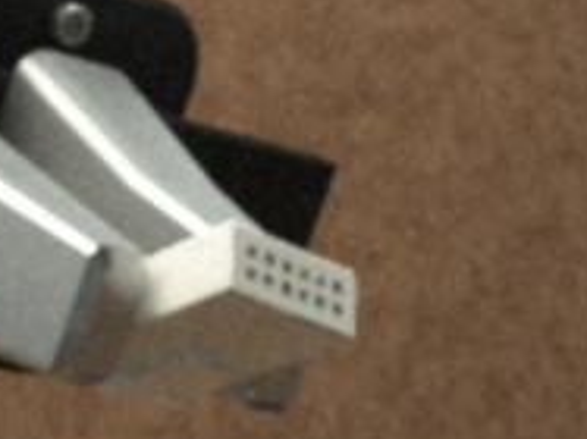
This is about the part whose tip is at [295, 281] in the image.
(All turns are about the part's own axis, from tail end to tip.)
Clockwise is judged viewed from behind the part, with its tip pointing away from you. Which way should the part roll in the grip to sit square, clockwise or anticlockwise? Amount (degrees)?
clockwise, 9°
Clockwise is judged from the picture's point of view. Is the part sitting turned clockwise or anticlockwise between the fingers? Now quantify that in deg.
clockwise, 9°
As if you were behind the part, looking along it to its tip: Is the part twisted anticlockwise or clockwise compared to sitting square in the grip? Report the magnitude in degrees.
anticlockwise, 9°
